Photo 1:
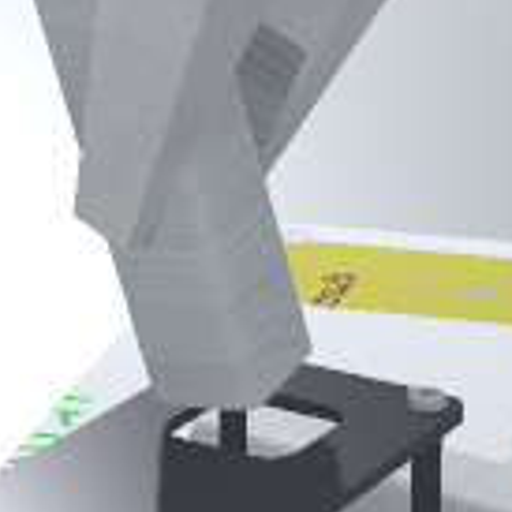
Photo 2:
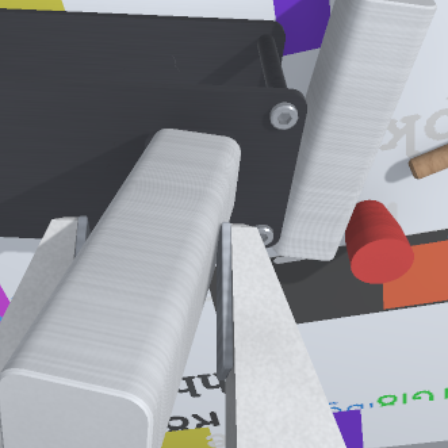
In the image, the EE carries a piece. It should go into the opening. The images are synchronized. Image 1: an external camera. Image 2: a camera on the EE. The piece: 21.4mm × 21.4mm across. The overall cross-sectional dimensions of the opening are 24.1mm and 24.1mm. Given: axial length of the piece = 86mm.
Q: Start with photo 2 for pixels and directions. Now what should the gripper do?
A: Tilt the piece's rear end 12° right and 10° to the far side, pivoting on its tip. Shift the piece 3.9 mm to the far side. Then push it straight in.
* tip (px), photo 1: [234, 375]
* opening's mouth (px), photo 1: [254, 421]
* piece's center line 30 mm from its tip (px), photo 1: [186, 211]
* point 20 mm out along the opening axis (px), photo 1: [253, 303]
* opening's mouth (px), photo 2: [190, 169]
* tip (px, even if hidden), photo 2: [194, 172]
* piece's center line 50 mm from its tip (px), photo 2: [141, 288]
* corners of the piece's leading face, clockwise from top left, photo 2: [155, 127], [240, 139], [230, 215], [151, 202]
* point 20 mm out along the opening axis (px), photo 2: [192, 218]
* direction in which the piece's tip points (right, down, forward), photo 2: [0.24, -0.50, 0.83]
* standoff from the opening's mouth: 6.9 mm
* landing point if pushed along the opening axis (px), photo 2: [193, 156]
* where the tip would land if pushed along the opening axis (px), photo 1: [234, 415]
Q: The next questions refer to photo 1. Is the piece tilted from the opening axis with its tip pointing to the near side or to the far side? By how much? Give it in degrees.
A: far side, 6°
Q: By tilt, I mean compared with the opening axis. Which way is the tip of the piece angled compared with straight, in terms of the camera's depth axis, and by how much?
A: Away from the camera, 6°
